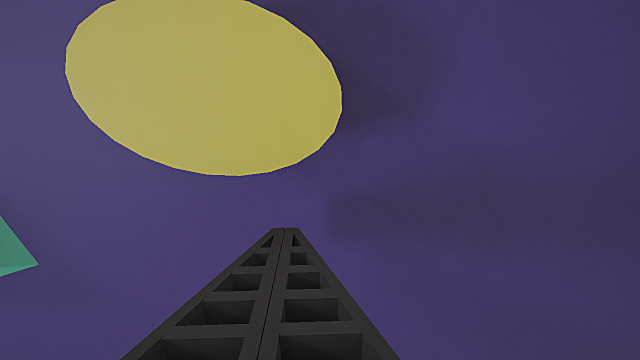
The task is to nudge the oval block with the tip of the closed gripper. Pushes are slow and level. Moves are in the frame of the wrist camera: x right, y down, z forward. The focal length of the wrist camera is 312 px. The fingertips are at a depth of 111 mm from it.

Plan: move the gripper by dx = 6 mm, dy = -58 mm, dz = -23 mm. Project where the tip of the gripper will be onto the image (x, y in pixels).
(299, 62)

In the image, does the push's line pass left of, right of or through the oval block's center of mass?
Right of it

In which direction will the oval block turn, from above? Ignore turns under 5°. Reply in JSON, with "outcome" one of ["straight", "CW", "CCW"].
{"outcome": "CCW"}

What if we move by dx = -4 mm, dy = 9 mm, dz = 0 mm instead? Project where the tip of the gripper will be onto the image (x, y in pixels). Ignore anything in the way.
(275, 274)

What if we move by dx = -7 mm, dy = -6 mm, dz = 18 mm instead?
(273, 225)

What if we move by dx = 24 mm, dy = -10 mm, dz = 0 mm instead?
(354, 222)

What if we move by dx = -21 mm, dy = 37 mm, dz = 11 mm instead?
(236, 338)
